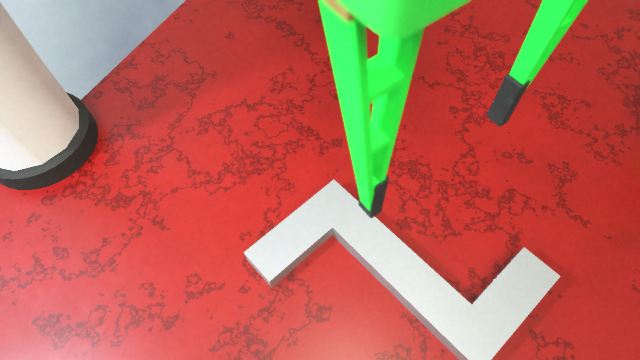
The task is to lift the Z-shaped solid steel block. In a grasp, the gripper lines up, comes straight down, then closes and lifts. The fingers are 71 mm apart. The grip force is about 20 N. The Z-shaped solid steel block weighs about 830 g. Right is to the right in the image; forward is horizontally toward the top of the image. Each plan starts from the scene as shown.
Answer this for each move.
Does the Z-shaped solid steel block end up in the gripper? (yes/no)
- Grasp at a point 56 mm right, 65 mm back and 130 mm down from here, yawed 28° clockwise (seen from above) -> no
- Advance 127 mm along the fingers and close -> yes
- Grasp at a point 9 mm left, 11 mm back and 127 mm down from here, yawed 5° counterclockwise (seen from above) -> yes
